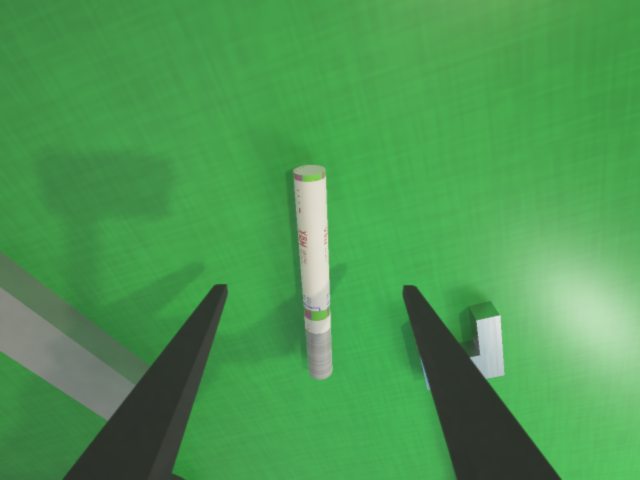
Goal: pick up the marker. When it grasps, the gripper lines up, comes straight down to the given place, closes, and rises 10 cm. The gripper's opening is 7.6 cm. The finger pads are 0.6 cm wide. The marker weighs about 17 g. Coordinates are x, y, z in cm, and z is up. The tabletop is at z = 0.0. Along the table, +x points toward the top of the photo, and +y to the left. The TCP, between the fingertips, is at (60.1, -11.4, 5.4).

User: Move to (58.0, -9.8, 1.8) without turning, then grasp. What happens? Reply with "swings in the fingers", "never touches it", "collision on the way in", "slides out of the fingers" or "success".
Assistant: never touches it

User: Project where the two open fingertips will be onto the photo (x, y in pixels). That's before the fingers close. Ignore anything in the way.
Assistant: (217, 279) and (356, 280)
